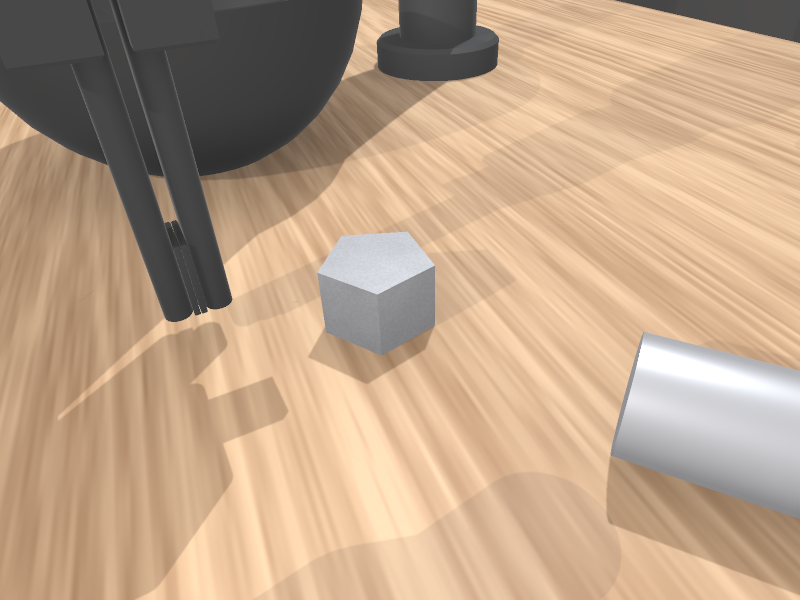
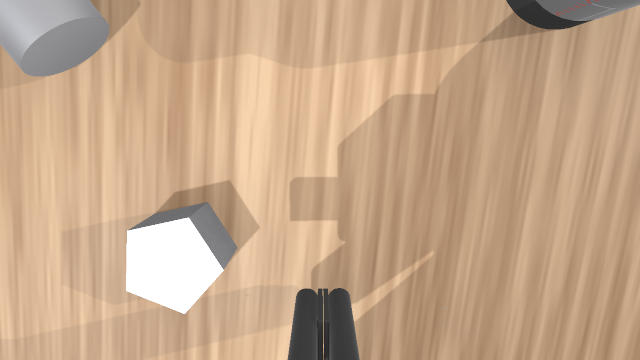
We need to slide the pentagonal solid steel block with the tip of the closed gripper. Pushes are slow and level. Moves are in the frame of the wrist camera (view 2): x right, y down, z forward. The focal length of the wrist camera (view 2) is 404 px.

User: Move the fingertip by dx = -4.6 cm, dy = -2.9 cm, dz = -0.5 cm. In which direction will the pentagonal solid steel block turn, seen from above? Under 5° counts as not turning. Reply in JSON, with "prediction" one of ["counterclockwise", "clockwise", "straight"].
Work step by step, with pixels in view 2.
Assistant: The push goes from (323, 309) to (196, 232).
In view 2, it goes mostly left.
The center of mass is at (181, 253).
The push's line passes above the center of mass.
Pushing left, above the center of mass, turns it counterclockwise.
Answer: {"prediction": "counterclockwise"}
